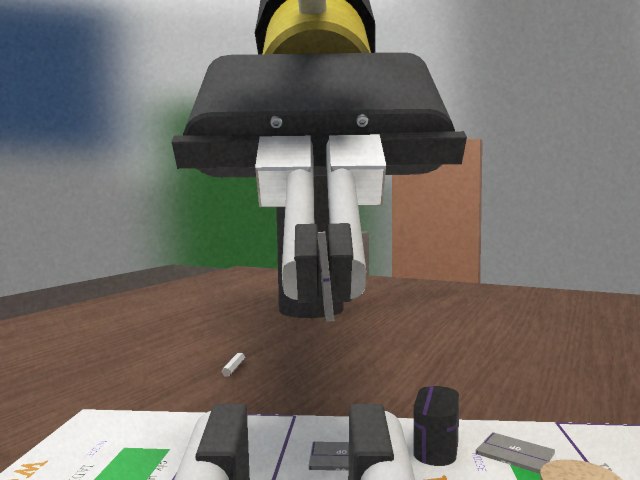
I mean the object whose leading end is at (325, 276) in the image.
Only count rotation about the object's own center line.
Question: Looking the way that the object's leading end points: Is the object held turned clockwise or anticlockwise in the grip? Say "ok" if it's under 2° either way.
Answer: Clockwise
